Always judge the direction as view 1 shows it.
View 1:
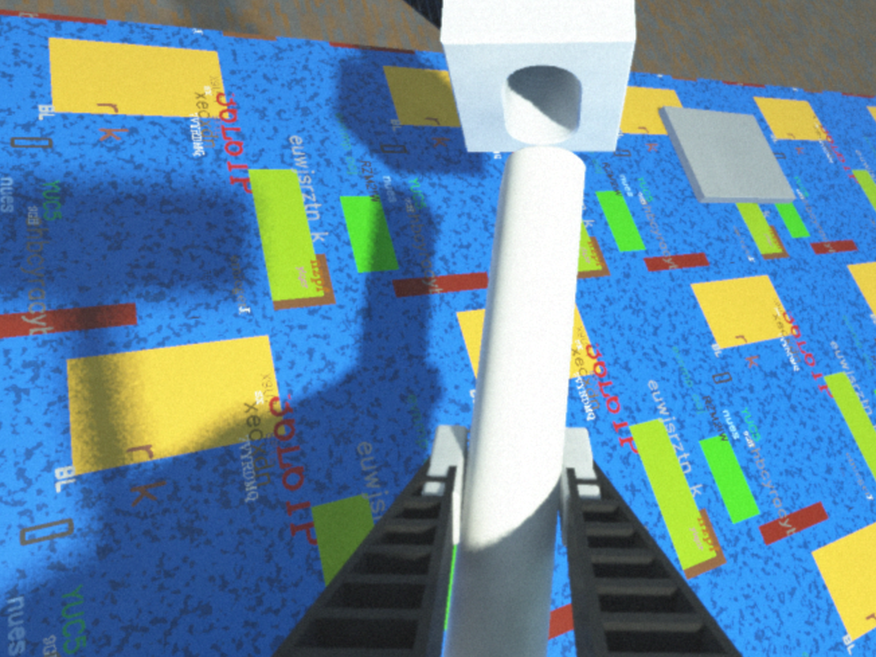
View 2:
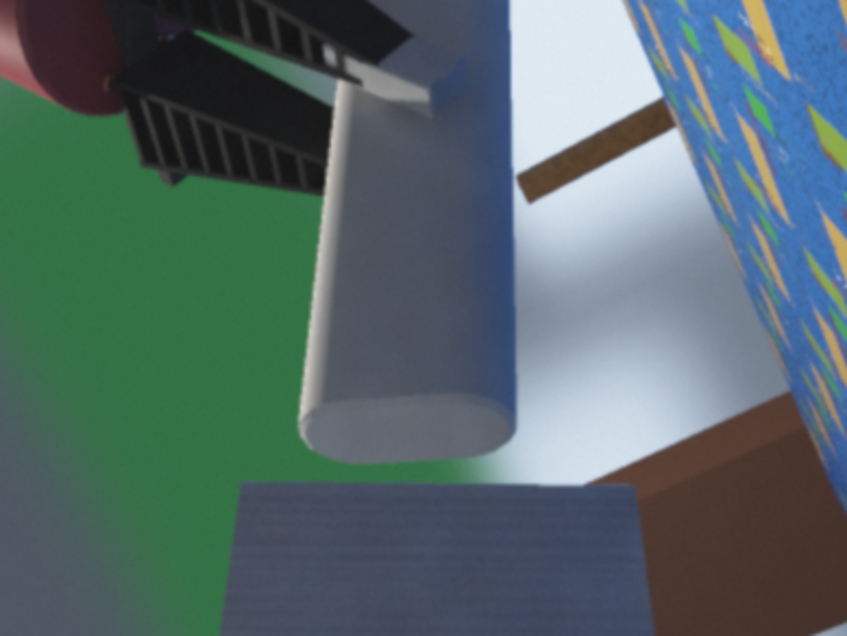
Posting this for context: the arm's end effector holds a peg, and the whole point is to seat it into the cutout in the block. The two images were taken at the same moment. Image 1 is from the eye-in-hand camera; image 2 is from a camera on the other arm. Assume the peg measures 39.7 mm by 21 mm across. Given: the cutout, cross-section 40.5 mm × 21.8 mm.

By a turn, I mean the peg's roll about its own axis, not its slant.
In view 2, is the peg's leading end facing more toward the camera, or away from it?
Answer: toward
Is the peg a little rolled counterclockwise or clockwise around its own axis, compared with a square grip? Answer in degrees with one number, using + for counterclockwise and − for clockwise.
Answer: -6
